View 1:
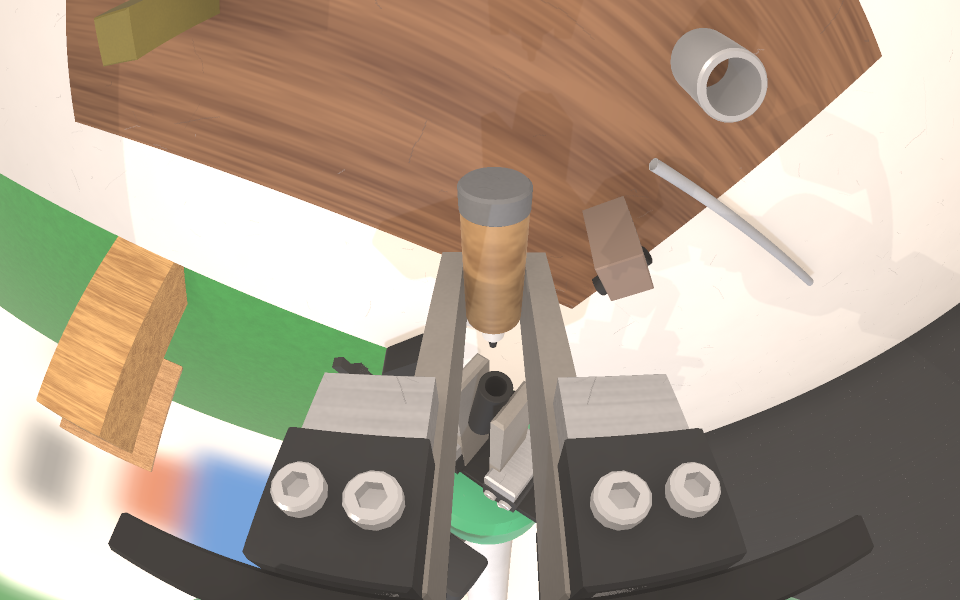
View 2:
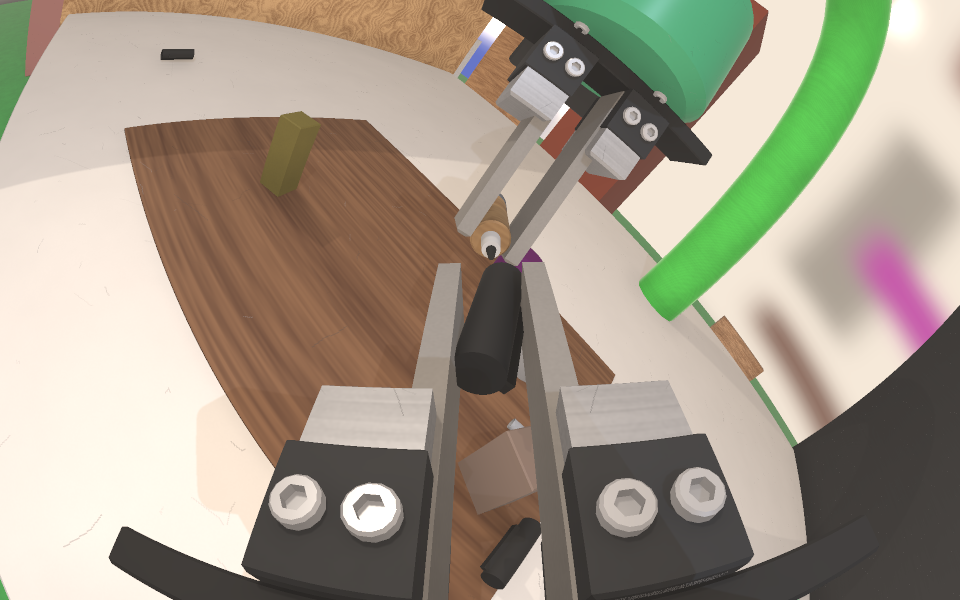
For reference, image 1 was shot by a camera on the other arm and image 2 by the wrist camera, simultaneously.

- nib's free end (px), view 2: (491, 257)
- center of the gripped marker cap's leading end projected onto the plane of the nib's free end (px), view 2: (500, 251)
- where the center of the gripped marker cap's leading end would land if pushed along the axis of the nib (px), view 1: (497, 354)
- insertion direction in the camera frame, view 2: [0.01, -0.56, 0.83]
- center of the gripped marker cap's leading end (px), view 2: (502, 280)
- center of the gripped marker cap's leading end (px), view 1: (496, 386)
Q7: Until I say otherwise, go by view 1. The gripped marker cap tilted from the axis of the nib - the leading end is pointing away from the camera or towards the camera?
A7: towards
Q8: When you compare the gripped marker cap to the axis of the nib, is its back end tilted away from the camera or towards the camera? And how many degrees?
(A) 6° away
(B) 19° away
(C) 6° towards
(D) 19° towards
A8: A
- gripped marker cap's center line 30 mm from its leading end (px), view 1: (483, 418)
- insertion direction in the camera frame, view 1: [-0.01, -0.67, -0.74]
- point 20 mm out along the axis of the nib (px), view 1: (492, 382)
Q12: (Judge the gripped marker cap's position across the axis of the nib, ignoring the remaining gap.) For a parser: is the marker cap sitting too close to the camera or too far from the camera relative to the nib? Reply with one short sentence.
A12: It is too close to the camera.
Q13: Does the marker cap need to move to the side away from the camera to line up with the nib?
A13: Yes
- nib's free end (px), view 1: (492, 345)
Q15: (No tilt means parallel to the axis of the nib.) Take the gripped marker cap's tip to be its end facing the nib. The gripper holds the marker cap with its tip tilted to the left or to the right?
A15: The tip is tilted to the right.
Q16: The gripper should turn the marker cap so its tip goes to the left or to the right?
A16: So the tip goes to the left.
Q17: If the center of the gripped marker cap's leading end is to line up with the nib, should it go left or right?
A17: left
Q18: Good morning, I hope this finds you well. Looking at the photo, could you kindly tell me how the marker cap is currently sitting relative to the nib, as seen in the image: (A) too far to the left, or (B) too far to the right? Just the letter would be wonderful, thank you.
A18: B
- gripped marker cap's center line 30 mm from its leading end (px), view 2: (481, 359)
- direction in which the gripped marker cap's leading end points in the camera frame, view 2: [0.18, -0.56, 0.81]
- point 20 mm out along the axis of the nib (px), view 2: (492, 292)
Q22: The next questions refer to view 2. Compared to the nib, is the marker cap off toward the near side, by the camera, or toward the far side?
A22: Toward the near side, 2 mm.
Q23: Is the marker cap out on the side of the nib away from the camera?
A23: No
